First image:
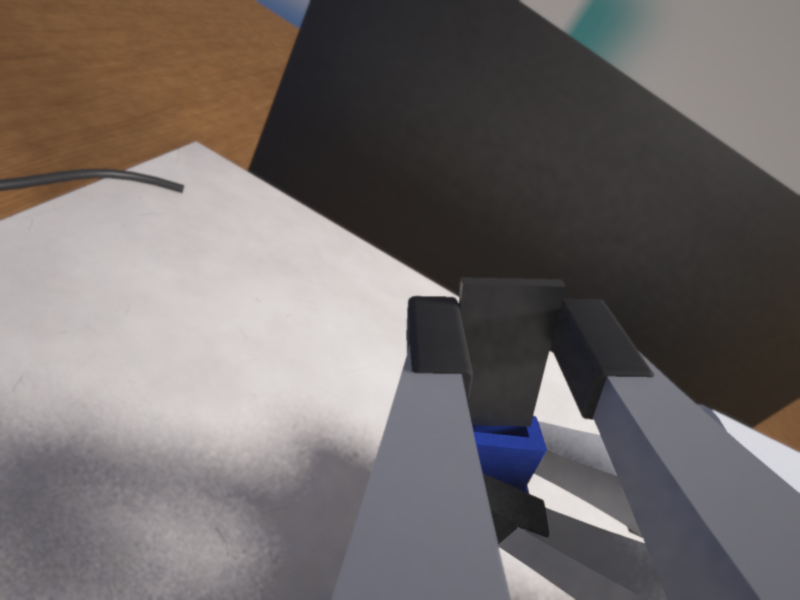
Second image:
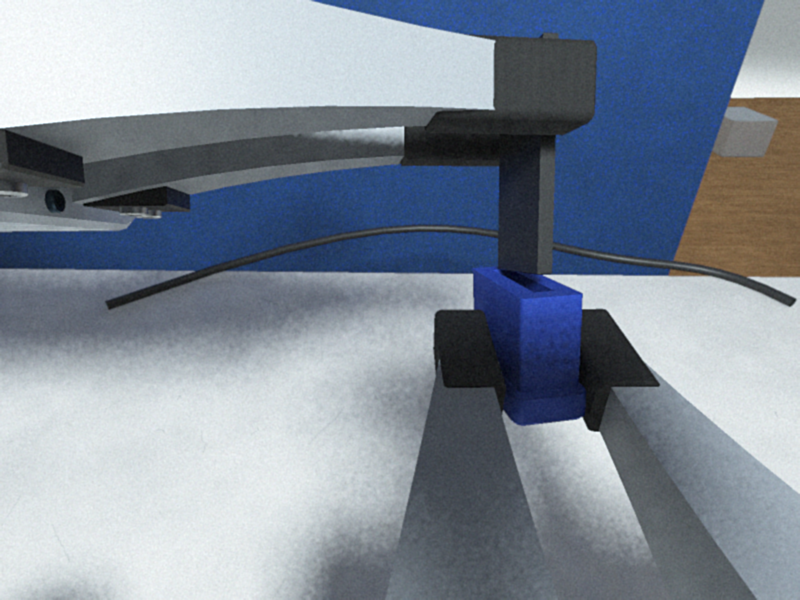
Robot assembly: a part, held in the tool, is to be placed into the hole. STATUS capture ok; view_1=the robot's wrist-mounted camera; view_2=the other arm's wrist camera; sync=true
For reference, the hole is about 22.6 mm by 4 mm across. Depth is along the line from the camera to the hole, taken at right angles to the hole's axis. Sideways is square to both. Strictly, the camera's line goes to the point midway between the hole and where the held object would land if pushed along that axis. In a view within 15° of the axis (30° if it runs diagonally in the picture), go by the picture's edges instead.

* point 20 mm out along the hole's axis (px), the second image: (522, 178)
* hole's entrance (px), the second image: (520, 279)
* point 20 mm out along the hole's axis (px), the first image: (508, 371)
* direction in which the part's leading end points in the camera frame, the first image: [-0.03, 0.85, 0.53]
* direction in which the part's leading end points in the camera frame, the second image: [0.01, 0.99, 0.11]
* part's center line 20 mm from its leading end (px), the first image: (498, 361)
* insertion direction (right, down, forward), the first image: [-0.16, 0.80, 0.57]
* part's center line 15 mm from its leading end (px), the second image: (523, 196)
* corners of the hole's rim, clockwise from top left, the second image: (493, 269), (509, 268), (554, 290), (533, 292)
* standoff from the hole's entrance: 1.6 mm
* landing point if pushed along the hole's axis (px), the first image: (486, 426)
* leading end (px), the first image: (487, 422)

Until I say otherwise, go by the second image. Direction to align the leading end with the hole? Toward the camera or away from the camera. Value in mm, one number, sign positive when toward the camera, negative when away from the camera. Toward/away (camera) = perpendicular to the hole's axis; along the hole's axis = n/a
0.0
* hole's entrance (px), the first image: (485, 426)
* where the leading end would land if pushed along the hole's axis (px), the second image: (521, 279)
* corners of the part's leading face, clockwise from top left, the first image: (445, 417), (528, 418), (530, 426), (446, 425)

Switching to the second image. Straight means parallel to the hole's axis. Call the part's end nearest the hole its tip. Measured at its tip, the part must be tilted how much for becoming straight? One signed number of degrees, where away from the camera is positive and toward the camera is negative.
+8.3°

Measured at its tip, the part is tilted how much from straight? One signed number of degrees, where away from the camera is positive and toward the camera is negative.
-8.3°
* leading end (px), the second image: (521, 271)
